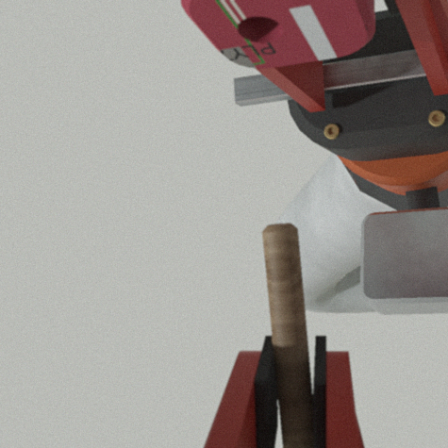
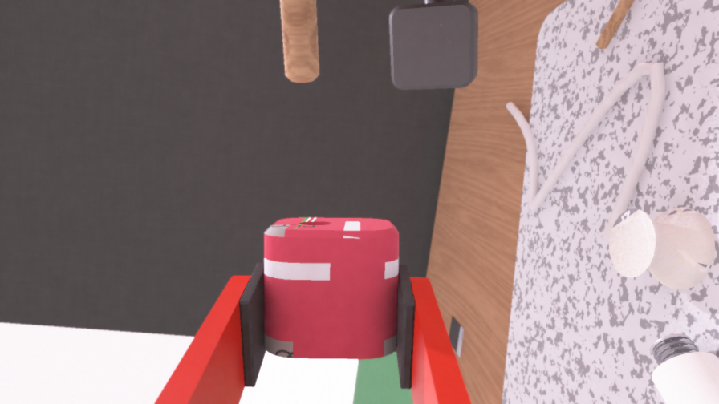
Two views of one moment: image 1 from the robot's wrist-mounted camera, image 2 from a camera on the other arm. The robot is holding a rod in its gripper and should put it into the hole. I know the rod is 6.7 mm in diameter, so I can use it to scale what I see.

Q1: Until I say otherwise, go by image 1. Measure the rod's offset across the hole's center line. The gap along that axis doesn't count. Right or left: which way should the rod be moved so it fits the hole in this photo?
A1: left

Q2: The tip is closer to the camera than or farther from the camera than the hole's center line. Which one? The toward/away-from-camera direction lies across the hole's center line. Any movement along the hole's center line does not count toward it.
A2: Farther

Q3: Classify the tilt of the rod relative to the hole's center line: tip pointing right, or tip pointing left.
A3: Left

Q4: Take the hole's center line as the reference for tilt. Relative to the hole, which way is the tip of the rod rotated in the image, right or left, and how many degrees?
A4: Left, 7 degrees

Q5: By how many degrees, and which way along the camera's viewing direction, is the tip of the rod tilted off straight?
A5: 20° toward the camera

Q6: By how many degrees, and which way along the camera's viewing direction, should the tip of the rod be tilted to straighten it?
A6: 20° away from the camera

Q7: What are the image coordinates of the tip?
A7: [279, 224]

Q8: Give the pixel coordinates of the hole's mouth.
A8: [260, 30]

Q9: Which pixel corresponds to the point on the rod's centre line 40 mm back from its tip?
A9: [298, 431]

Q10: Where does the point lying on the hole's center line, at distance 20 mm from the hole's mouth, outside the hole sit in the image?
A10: [256, 137]

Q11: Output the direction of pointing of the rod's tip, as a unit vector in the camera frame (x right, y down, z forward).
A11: [-0.08, -0.99, -0.11]

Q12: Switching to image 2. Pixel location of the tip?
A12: [302, 80]

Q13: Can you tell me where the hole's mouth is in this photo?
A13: [316, 223]

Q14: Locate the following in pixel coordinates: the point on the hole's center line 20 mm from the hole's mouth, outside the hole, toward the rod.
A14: [316, 137]

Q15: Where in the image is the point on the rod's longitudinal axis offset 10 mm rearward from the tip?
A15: [299, 27]

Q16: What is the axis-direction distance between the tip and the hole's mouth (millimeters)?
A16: 30.5 mm

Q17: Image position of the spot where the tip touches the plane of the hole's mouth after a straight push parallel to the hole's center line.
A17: [302, 231]

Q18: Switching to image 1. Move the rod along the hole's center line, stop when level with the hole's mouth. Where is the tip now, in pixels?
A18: [282, 74]
